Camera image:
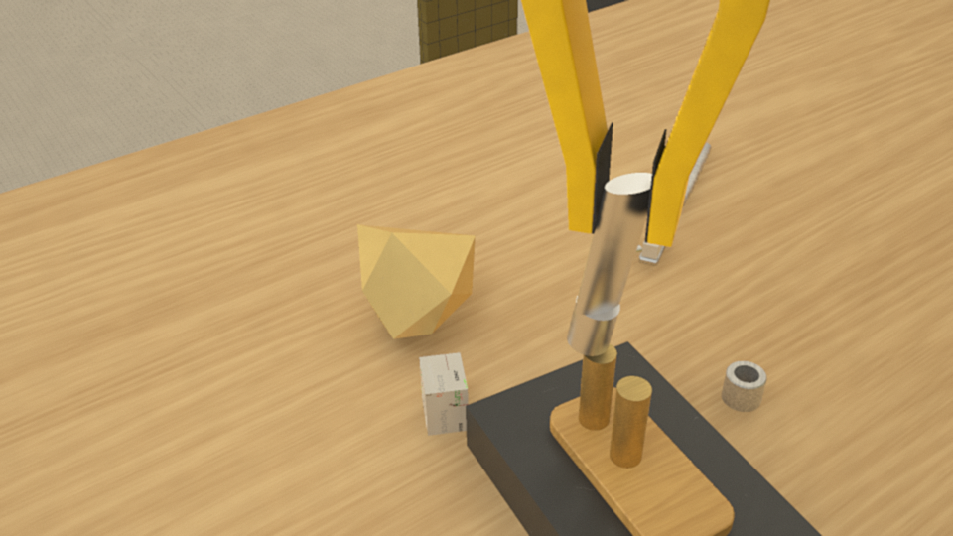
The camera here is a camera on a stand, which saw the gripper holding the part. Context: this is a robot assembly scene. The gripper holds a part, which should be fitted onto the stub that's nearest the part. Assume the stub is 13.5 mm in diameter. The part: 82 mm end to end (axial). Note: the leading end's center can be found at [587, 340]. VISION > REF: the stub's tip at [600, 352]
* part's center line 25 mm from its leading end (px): [599, 297]
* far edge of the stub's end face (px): [601, 341]
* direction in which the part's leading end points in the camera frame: [-0.11, 0.73, 0.67]
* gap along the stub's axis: 3.2 mm
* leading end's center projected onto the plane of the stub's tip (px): [587, 346]
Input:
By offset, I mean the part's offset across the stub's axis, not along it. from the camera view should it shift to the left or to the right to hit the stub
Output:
to the right
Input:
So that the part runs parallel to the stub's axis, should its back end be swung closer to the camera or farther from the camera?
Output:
farther
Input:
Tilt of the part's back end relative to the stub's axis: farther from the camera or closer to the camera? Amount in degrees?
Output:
4° closer
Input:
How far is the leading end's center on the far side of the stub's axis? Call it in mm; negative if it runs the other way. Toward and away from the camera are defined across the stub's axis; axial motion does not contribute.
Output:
3.0
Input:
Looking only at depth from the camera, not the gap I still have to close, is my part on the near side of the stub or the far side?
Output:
It's on the far side.
